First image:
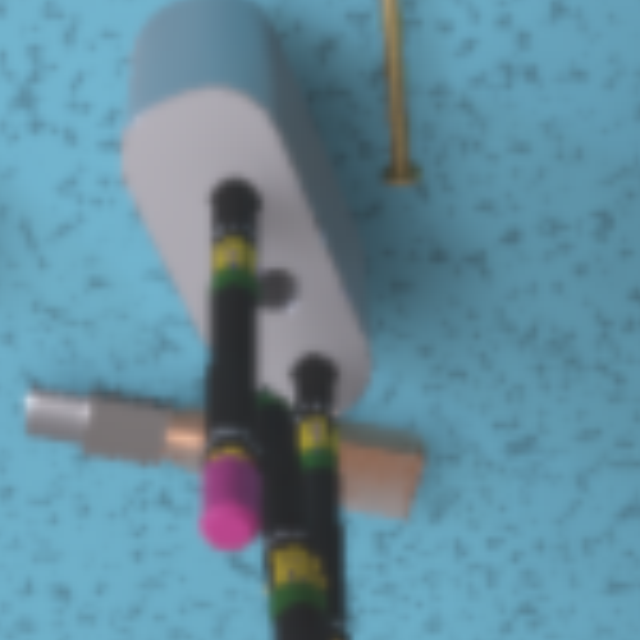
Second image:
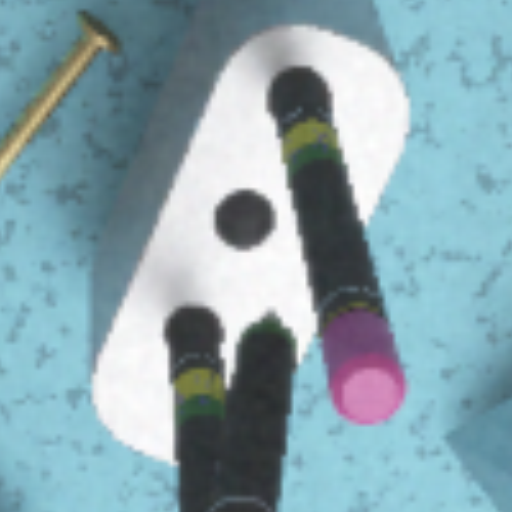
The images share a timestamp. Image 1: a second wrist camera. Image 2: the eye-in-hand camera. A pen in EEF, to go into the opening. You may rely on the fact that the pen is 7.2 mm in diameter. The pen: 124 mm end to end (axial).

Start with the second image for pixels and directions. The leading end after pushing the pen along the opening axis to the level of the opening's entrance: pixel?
[258, 225]
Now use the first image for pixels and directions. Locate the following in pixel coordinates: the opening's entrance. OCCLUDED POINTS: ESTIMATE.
[276, 291]
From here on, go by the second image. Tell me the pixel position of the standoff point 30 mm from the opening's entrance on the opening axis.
[258, 310]
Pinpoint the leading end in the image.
[272, 309]
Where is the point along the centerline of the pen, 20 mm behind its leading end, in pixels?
[261, 386]
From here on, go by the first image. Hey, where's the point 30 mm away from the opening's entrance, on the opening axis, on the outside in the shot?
[277, 389]
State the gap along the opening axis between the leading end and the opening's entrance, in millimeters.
28
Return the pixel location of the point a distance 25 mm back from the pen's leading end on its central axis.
[276, 461]
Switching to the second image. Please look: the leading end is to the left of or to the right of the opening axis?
right
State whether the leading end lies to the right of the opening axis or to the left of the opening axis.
right
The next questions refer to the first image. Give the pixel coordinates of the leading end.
[265, 386]
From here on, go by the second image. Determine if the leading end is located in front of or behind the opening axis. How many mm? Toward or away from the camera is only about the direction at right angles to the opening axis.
1 mm behind
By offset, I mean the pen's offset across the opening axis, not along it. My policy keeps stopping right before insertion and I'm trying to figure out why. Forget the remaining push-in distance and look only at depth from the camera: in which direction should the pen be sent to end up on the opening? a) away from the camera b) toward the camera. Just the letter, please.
b
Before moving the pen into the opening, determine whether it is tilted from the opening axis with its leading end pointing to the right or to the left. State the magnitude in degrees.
8° right
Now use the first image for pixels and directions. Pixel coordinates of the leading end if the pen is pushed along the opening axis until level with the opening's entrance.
[265, 295]
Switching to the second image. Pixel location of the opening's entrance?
[244, 219]
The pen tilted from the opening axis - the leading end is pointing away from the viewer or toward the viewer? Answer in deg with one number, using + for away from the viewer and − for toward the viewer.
-1
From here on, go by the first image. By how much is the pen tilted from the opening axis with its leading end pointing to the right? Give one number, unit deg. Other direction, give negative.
-3
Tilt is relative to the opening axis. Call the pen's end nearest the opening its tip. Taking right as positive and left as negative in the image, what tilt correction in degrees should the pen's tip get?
3°
